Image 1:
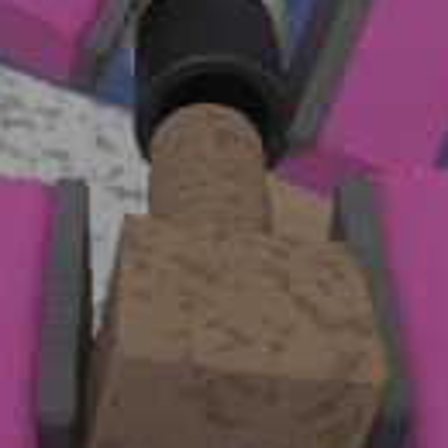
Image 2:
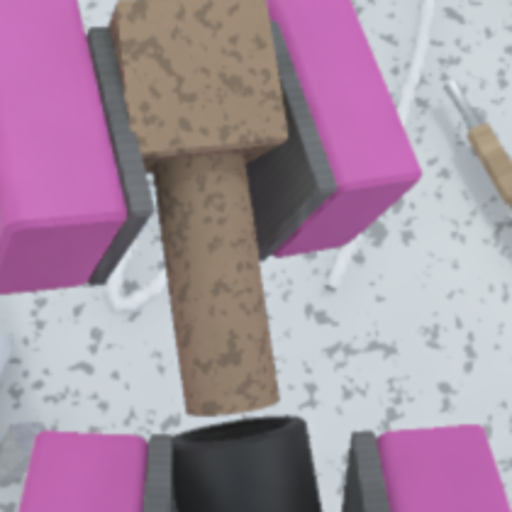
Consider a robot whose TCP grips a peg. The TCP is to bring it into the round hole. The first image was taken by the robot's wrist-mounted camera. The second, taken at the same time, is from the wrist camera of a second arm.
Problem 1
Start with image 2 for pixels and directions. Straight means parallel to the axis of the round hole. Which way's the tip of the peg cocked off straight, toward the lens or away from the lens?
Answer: Away
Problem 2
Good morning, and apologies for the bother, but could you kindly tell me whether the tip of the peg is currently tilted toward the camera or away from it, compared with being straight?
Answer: Away
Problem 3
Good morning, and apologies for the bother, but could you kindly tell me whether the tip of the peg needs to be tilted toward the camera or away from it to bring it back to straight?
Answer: Toward
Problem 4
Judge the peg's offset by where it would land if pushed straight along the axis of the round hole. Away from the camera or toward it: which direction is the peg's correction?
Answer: Toward the camera.
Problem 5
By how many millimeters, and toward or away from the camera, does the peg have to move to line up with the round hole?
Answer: 1.6 mm toward the camera.
